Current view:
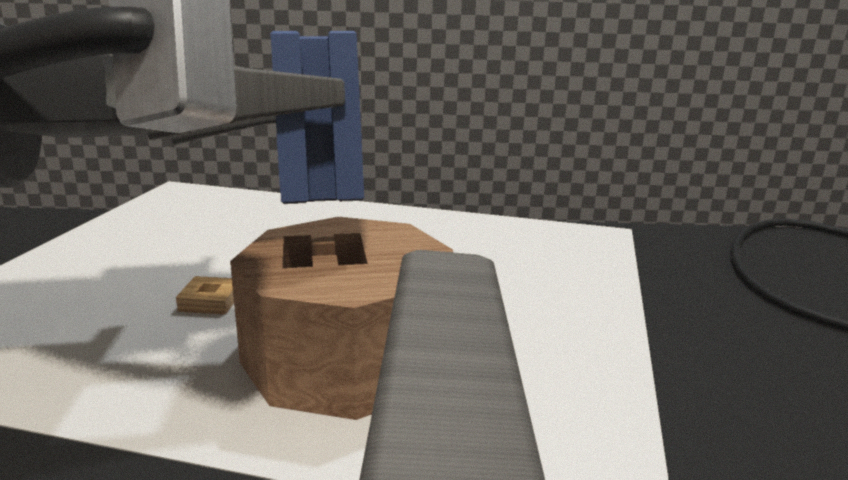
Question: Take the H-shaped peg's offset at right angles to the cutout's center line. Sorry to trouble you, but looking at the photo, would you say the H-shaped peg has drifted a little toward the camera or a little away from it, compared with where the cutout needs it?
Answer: away
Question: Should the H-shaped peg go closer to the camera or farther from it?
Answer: Closer
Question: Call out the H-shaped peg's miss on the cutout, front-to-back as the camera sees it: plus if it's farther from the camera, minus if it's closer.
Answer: +6.2 mm
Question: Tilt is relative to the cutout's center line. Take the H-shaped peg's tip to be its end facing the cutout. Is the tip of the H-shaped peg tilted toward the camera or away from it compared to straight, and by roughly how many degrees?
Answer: Toward the camera, 17°
